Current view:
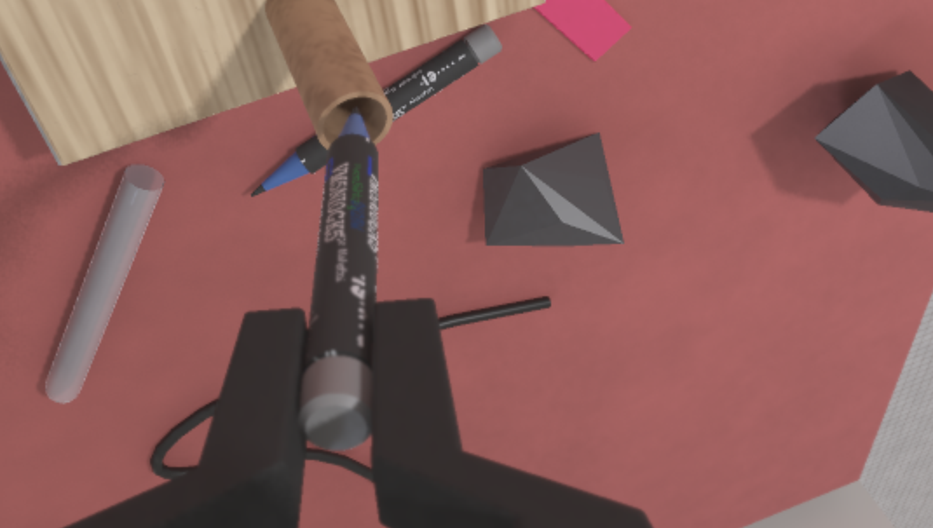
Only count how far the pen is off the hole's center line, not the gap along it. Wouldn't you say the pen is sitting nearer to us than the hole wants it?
Yes

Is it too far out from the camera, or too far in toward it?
Too far in toward the camera, 6 mm.

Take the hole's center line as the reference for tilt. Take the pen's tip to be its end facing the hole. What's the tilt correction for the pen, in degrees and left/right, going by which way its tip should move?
13° left

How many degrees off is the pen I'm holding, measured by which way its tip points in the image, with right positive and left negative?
13°

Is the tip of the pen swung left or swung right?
It's swung right.

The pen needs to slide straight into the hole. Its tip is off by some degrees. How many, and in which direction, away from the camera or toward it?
18 degrees, away from the camera.

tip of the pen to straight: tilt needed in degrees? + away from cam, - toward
-18°

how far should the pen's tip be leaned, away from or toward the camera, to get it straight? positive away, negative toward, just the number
-18°
